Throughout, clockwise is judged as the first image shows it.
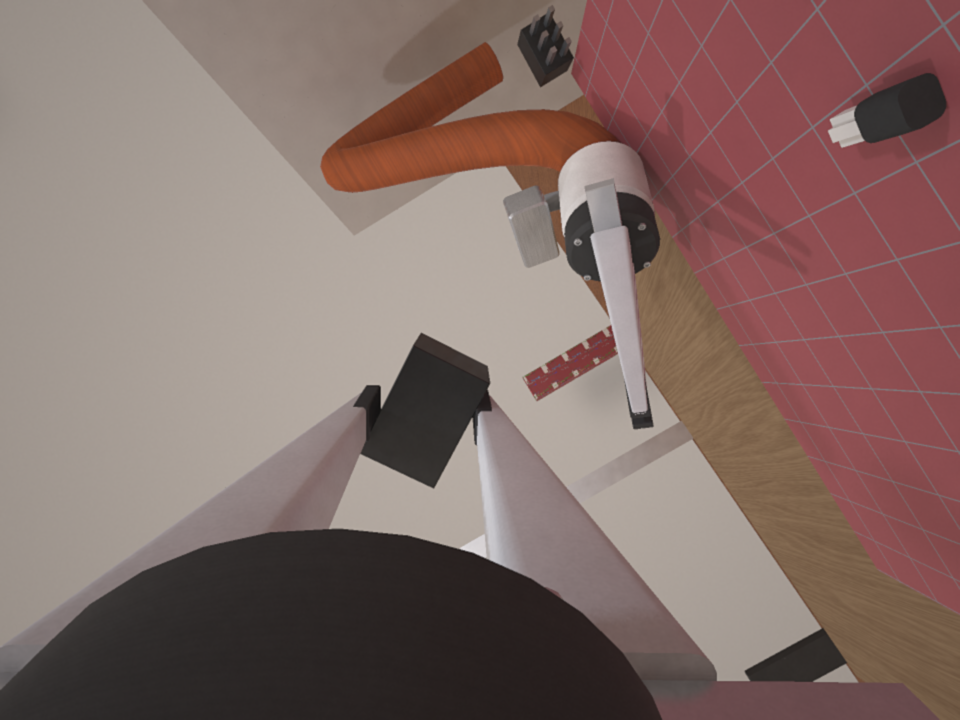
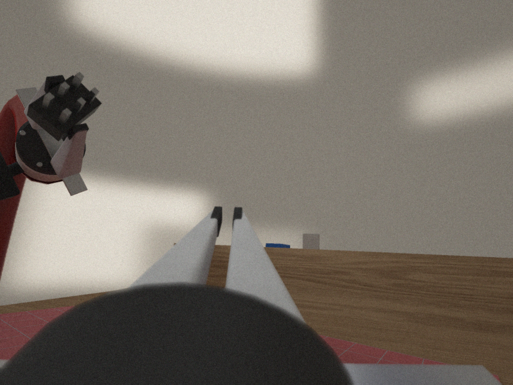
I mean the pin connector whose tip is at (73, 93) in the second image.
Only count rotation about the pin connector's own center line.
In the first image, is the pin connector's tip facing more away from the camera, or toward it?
Away

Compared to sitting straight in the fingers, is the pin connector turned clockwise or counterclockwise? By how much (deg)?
Clockwise, 25 degrees

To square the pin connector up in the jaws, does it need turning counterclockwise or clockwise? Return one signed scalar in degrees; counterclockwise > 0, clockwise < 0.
25
